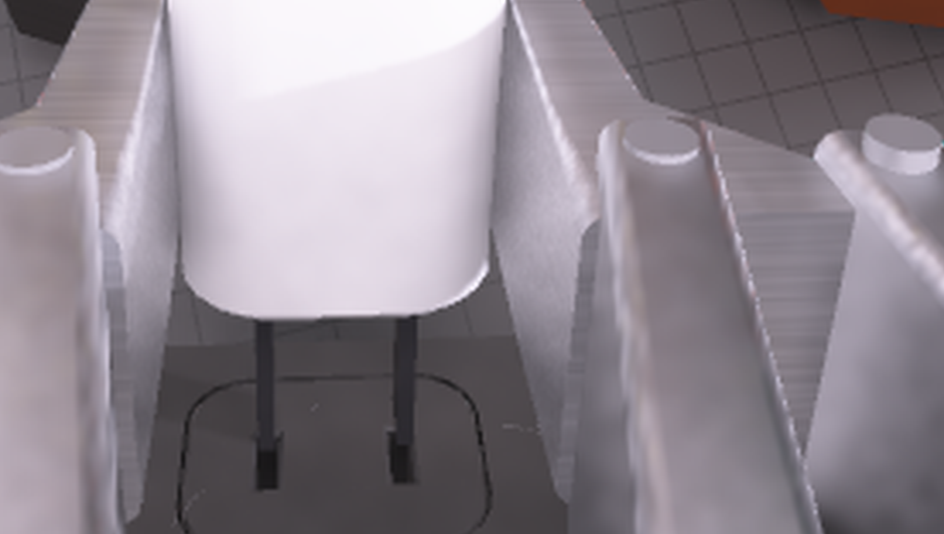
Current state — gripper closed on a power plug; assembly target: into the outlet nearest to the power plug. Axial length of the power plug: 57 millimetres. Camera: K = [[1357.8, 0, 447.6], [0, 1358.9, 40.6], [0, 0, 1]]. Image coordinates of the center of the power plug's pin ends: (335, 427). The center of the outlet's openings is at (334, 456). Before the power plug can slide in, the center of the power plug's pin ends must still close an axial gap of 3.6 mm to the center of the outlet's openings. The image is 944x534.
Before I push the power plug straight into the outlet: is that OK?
Yes. It's lined up and straight, so slide it straight in.

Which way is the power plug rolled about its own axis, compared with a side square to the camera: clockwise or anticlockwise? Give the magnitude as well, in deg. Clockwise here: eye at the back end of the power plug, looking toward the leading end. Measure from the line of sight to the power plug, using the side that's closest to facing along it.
Anticlockwise, 1.8°
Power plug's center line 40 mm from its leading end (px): (337, 47)
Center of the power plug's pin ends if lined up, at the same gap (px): (334, 427)
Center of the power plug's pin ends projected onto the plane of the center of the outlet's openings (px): (334, 456)
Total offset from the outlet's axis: 0 mm
